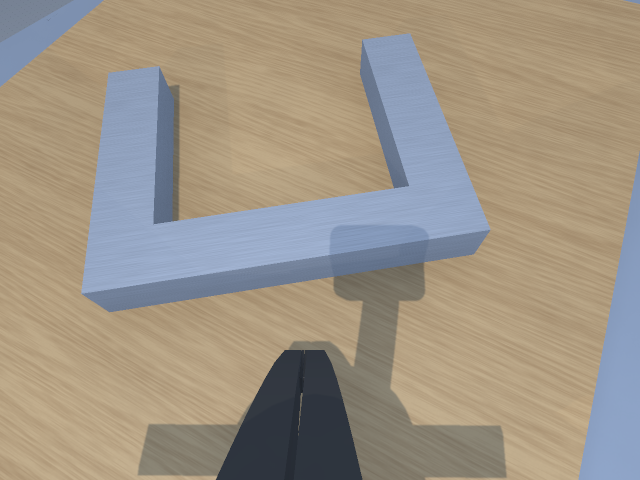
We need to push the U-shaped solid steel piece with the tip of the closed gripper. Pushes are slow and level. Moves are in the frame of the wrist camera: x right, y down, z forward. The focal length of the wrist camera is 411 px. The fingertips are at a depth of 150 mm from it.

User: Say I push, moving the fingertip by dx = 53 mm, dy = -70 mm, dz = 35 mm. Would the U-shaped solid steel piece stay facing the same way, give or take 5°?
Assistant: No.

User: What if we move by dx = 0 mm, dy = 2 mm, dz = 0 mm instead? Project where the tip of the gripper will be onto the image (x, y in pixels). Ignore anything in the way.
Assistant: (305, 361)
